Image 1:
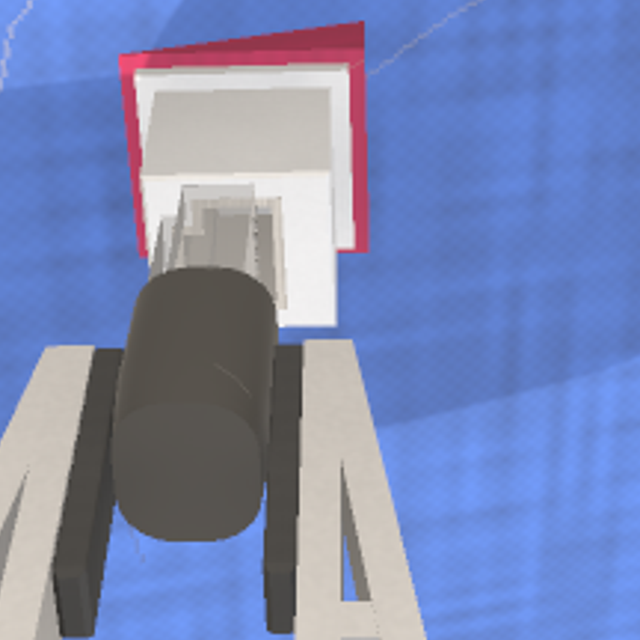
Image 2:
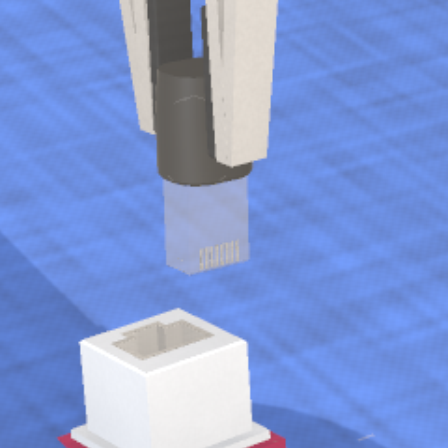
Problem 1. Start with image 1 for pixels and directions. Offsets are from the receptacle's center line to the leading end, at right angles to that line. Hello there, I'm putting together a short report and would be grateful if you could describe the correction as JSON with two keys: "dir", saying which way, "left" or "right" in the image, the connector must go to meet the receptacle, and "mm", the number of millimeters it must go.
{"dir": "right", "mm": 1.9}
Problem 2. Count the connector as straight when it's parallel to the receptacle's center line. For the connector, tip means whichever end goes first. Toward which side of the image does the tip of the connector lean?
Right
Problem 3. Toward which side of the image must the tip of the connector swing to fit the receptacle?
Left
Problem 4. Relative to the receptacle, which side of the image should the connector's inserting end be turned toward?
Left
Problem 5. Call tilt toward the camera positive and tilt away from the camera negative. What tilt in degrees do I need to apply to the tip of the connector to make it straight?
+3°
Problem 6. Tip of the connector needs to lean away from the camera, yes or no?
No
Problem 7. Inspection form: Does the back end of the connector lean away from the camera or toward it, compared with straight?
The back end leans 3° toward the camera.
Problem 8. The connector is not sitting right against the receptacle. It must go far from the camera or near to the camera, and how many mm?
Far from the camera, by 9.9 mm.
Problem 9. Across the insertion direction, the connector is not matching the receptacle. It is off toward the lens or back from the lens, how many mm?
Toward the lens, 9.9 mm.
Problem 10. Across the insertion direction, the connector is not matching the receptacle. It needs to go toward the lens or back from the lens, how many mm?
Back from the lens, 9.9 mm.
